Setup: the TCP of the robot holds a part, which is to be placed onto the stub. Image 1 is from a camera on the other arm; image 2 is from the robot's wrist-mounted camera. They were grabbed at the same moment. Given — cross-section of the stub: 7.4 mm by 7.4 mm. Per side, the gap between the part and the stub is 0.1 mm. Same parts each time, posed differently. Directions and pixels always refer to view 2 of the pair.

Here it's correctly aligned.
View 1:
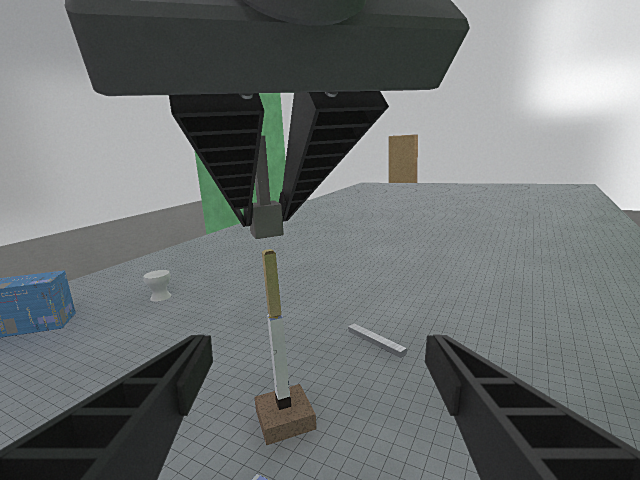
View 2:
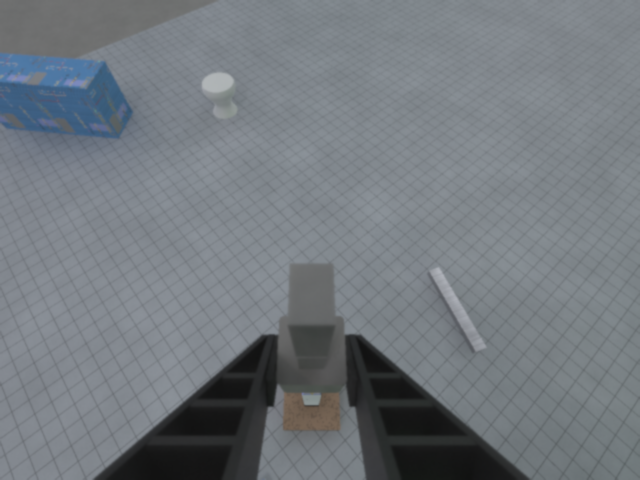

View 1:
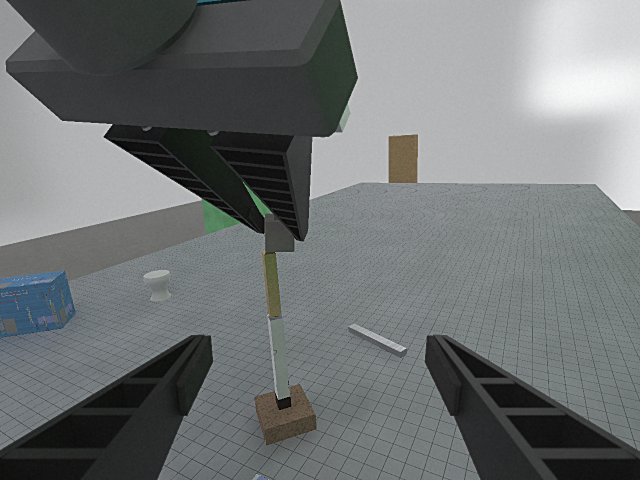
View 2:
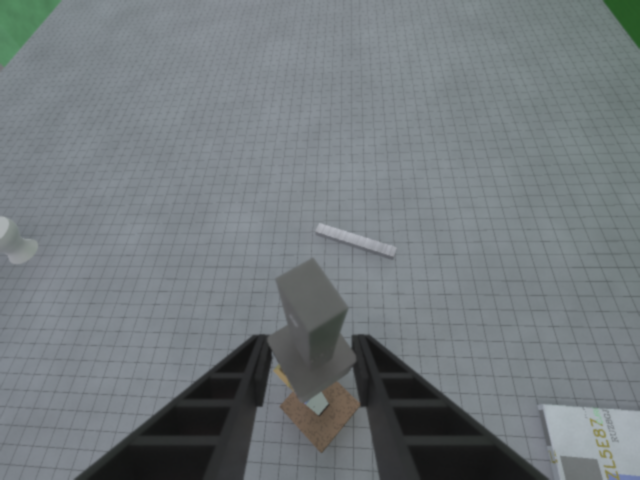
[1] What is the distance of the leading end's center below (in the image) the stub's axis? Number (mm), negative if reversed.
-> -1
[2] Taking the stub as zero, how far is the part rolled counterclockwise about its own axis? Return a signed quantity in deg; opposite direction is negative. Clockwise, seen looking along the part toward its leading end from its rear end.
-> -14
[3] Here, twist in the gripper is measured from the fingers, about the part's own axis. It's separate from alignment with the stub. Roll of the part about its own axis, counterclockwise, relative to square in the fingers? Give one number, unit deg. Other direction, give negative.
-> 32
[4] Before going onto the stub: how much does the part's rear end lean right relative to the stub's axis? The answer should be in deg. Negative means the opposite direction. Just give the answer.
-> 6
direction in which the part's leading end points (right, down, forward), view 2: [0.00, 0.48, 0.88]

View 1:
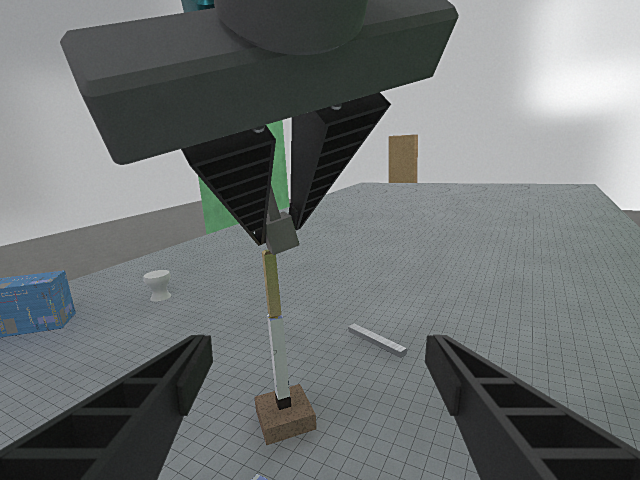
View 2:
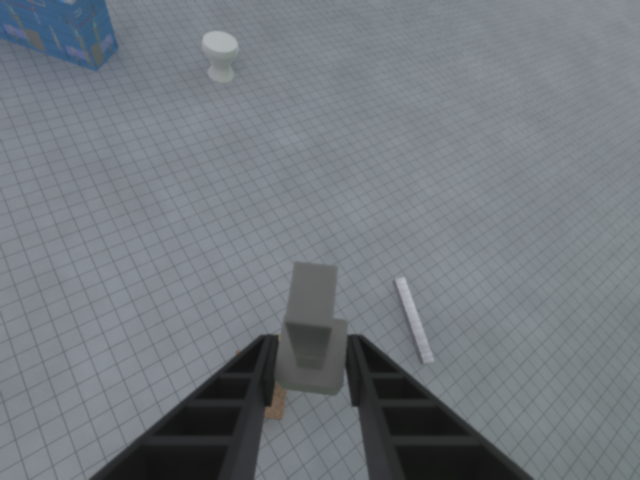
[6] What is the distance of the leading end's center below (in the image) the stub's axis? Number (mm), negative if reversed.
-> 5
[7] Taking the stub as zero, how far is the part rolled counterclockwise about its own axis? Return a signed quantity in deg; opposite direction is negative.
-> 0
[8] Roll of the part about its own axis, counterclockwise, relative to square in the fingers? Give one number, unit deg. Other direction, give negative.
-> -7
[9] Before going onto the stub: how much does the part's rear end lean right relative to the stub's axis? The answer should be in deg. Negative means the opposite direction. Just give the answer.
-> -12
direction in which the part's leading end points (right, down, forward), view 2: [0.00, 0.48, 0.88]

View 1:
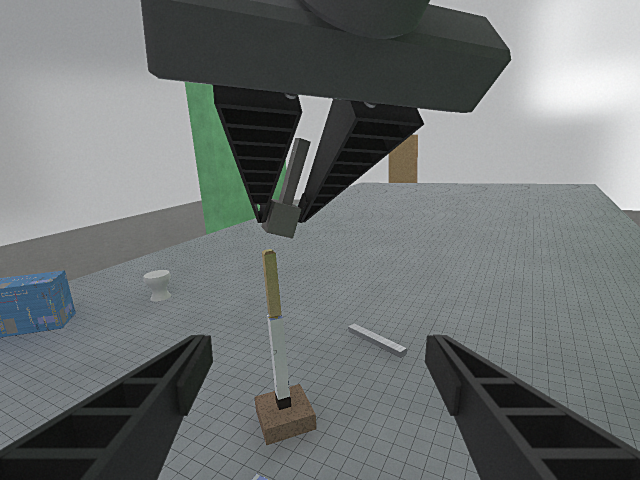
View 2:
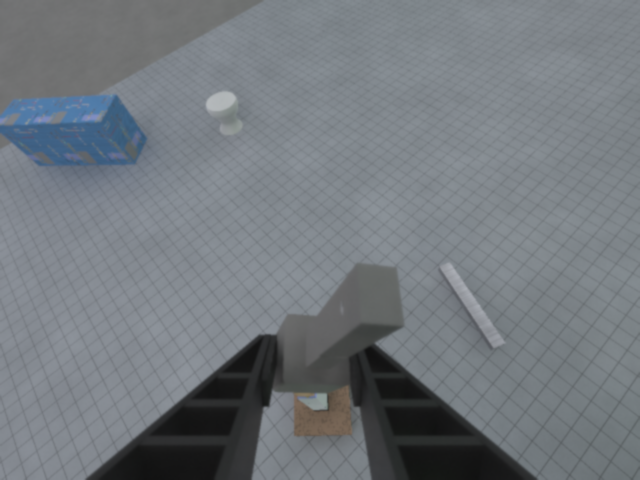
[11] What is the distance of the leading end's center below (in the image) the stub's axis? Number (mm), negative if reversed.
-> 0
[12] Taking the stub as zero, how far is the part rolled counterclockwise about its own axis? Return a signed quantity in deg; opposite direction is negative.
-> -1
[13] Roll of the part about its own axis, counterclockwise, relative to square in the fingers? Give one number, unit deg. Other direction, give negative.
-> 0
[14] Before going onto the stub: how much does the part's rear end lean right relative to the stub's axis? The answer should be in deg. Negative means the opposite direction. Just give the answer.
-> 21
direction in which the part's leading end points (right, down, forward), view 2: [-0.24, 0.47, 0.85]
